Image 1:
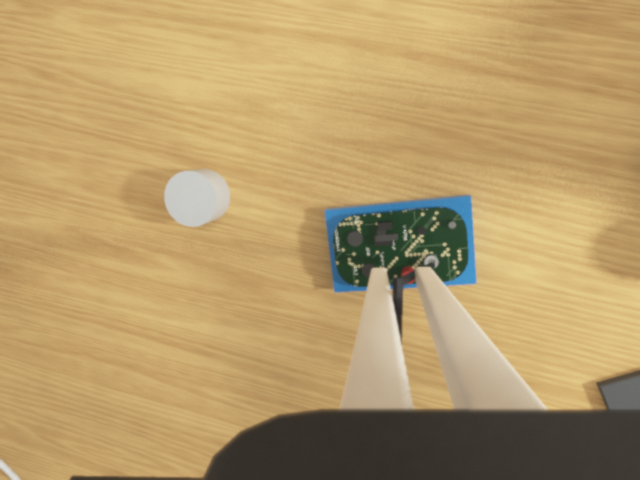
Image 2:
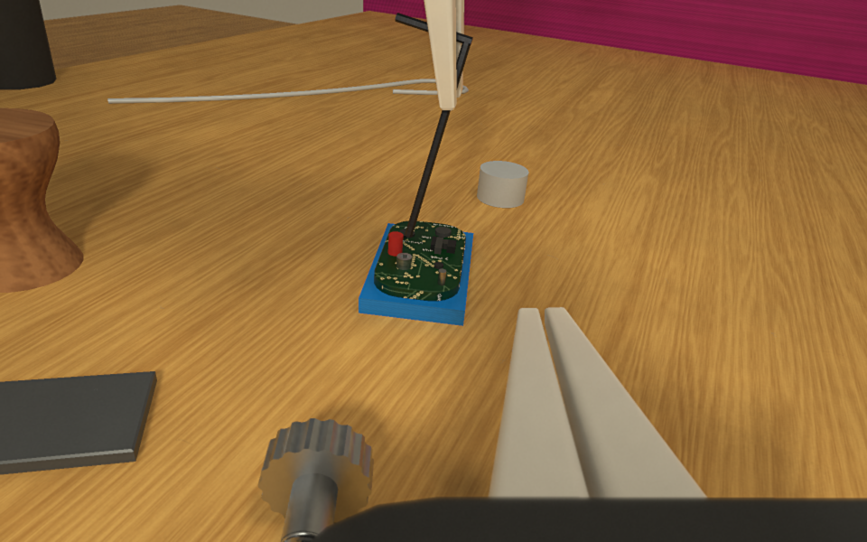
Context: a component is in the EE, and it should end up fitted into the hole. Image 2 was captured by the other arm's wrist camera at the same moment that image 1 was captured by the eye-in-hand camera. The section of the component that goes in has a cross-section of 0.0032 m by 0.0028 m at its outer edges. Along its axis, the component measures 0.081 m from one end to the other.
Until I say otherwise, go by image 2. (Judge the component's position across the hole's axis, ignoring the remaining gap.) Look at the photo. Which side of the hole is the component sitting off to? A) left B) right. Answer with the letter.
B
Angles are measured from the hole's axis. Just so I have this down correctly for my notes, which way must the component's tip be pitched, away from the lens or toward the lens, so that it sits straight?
Away
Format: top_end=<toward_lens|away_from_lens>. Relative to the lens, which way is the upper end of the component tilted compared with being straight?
top_end=away_from_lens
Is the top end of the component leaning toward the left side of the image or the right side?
Right side
